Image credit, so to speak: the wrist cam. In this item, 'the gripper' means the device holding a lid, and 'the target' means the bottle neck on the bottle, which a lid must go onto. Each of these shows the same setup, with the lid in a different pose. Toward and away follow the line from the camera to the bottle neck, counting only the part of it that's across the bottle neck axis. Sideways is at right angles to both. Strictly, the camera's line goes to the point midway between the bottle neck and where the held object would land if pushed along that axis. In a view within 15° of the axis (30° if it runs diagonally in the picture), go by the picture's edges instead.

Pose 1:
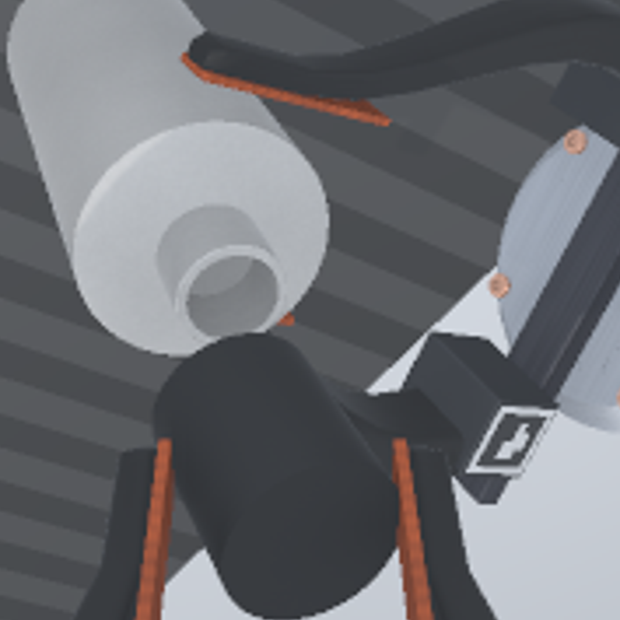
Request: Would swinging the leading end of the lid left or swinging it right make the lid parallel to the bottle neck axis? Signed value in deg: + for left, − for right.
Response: -4
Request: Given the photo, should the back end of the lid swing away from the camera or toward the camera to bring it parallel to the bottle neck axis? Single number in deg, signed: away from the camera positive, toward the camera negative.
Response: -3
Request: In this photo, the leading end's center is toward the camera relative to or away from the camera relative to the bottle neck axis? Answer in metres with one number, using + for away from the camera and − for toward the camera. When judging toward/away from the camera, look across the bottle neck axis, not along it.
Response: 0.0017
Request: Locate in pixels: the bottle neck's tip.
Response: (233, 297)
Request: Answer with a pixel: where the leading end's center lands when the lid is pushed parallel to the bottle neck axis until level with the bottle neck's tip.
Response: (197, 328)
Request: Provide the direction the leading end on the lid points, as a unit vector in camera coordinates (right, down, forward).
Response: [-0.34, -0.42, 0.84]
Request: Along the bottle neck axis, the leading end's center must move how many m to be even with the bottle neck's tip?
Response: 0.0167 m

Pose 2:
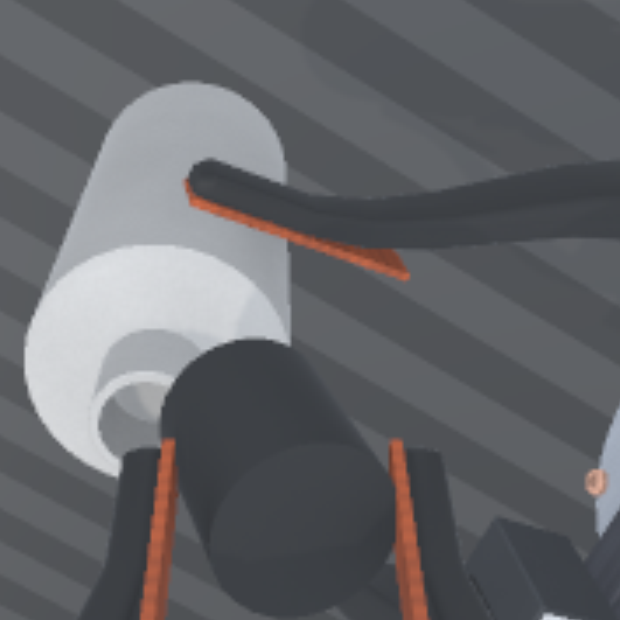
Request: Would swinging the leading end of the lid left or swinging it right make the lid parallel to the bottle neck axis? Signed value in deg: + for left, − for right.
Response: -17
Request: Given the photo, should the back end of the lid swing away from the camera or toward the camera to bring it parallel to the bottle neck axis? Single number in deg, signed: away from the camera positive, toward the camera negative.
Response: 2
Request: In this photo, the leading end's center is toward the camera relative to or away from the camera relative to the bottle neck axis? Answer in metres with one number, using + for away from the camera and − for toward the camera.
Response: -0.0073
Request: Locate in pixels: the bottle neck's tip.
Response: (147, 425)
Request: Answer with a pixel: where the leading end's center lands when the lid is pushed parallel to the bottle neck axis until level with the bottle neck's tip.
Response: (244, 383)
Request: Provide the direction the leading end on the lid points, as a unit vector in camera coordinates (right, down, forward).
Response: [-0.26, -0.30, 0.92]
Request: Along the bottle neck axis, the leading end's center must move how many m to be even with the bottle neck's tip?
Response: 0.0075 m
